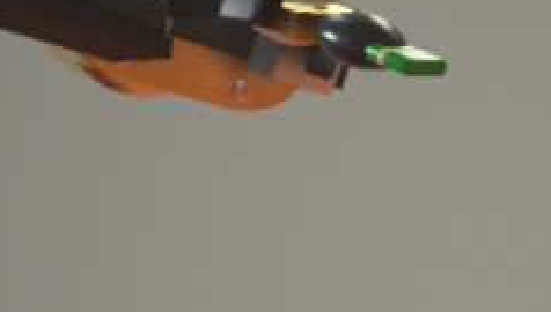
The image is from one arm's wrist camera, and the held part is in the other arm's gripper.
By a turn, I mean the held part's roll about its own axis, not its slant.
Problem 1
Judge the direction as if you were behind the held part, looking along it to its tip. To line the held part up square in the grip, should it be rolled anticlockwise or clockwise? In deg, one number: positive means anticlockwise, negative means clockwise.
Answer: 17
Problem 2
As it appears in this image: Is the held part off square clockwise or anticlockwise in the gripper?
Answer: Anticlockwise
